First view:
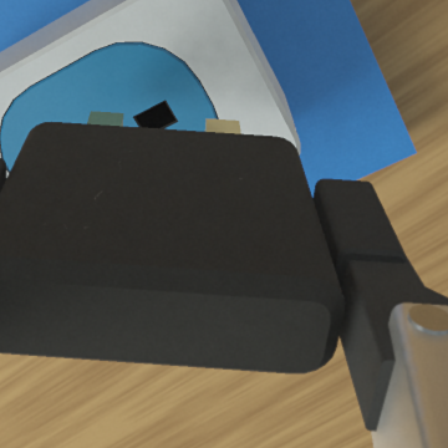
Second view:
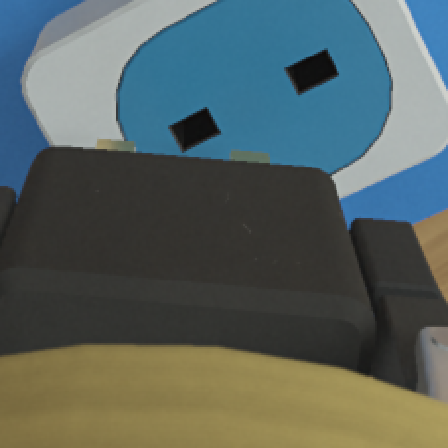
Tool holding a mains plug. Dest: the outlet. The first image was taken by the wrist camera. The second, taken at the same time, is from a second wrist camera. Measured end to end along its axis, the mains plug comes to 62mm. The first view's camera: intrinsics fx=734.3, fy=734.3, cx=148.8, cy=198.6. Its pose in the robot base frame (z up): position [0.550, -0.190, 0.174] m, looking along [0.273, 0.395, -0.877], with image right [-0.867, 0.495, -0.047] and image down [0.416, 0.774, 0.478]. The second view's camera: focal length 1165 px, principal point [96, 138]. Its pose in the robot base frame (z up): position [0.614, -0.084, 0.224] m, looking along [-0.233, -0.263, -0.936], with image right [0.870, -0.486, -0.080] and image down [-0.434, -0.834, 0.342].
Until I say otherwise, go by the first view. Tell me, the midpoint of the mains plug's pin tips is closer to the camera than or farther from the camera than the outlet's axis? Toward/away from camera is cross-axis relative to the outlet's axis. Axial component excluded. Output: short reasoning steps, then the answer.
The first view: tip at [164, 124], outlet at [109, 142]
The second view: tip at [182, 155], outlet at [252, 101]
Let g be the gap along the axis, d the offset away from the first view's camera, and s the offset to the right in the first view
s ≈ 10.3 mm
In the first view it looks -5.9 mm out along the axis: 0.42 g + 0.9 d - 0.07 s = -5.9
In the second view it looks 7.2 mm out along the axis: 0.32 g - 0.89 d - 0.32 s = 7.2
Solving: g = 7.3 mm, d = -9.2 mm
=> closer
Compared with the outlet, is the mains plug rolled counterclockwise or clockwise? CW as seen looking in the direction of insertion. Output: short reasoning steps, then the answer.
Across its tip, its midline runs from [90, 119] to [237, 129]
Matched to the outlet, that would run from [101, 156] to [230, 90]
So it's rolled about 33° clockwise
=> clockwise
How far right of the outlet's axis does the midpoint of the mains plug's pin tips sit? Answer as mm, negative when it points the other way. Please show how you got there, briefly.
Tip at [164, 124], outlet at [109, 142]
Gap along the axis ≈ 7.3 mm
Pushed straight in, it lands at [165, 110]
Its miss has a component of 50.4 px right
Scale that way ≈ 4.91 px/mm
Offset = 50.4 / 4.91 = 10.3 mm
=> 10.3
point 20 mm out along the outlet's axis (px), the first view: [98, 187]
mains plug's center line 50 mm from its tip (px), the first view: [153, 271]
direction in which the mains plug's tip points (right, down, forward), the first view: [0.05, -0.48, 0.88]
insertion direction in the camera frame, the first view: [0.05, -0.48, 0.88]
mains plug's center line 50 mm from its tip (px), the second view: [177, 297]
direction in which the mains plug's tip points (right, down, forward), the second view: [0.08, -0.34, 0.94]
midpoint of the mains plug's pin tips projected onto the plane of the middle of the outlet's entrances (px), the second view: [182, 140]
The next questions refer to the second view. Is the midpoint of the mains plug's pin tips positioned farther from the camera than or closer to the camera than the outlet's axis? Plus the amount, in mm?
farther, 6.3 mm
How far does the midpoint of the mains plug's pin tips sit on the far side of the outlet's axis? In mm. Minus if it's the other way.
6.3
